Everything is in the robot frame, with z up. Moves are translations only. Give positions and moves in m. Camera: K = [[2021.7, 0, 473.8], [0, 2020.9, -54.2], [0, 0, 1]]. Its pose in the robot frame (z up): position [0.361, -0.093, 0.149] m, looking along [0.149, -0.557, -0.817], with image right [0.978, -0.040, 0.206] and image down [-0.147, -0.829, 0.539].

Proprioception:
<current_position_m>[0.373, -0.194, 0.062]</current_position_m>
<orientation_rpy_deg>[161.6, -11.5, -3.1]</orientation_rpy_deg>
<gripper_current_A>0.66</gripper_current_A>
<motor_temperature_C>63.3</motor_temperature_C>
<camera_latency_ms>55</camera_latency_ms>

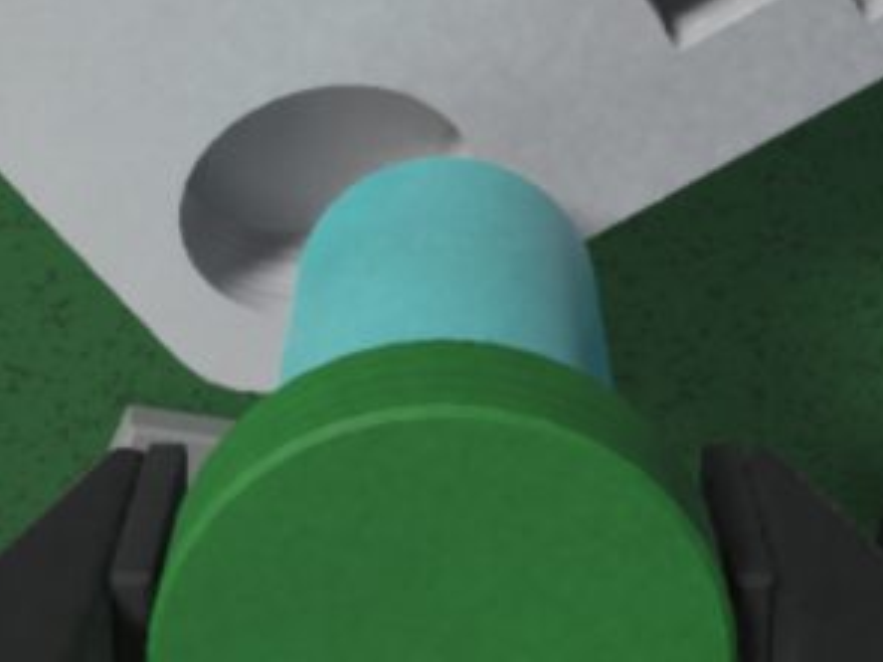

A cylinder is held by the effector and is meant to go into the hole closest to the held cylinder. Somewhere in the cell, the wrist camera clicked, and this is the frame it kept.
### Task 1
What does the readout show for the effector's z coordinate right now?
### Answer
0.062
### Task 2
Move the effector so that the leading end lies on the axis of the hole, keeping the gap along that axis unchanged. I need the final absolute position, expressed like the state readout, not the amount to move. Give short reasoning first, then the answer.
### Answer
Now at [0.373, -0.194, 0.062]
Move by [-0.007, 0.000, 0.000]
x: 0.373 - 0.007 = 0.366
y: -0.194 + 0.000 = -0.194
z: 0.062 + 0.000 = 0.062
Answer: [0.366, -0.194, 0.062]
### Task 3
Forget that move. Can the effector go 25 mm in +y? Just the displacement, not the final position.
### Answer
[0.000, 0.025, 0.000]
